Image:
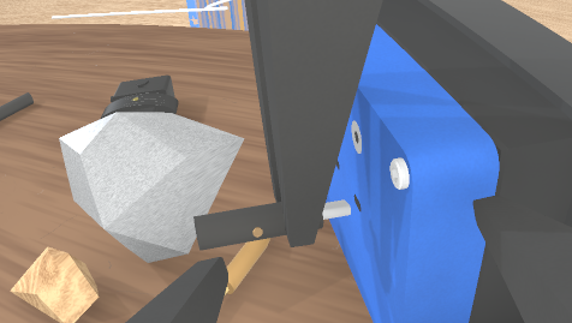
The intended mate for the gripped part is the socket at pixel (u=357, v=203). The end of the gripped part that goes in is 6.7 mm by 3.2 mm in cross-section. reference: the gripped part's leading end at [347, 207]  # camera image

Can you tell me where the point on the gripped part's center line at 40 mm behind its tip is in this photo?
[208, 231]
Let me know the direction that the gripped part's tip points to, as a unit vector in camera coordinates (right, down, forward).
[0.93, -0.17, 0.31]
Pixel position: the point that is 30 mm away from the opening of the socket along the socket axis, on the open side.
[261, 222]
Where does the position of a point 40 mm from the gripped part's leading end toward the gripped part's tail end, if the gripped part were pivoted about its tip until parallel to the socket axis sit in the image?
[209, 235]
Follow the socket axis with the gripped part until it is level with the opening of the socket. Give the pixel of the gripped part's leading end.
[365, 203]
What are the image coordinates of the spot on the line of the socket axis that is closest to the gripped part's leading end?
[339, 206]
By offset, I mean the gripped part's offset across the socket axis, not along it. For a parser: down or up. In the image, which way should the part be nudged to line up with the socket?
up
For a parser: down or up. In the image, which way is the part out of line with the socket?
down
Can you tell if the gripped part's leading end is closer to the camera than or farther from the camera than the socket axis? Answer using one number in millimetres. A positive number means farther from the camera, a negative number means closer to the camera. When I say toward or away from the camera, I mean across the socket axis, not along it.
-10
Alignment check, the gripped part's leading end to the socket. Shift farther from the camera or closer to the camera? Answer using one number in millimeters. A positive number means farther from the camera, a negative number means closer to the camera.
10
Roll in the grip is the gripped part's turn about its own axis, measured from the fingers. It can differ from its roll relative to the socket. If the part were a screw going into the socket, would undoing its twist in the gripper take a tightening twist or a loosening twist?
It would take a tightening twist of 15.5 degrees.
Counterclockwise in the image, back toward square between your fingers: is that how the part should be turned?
No
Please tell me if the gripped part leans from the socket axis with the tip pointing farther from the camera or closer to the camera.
Farther
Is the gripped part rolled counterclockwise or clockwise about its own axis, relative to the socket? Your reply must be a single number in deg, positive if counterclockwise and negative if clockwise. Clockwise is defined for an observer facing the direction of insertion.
15.3
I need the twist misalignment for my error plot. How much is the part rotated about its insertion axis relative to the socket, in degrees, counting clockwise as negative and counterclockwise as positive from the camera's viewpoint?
15.3°
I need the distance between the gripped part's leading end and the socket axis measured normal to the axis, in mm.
10 mm
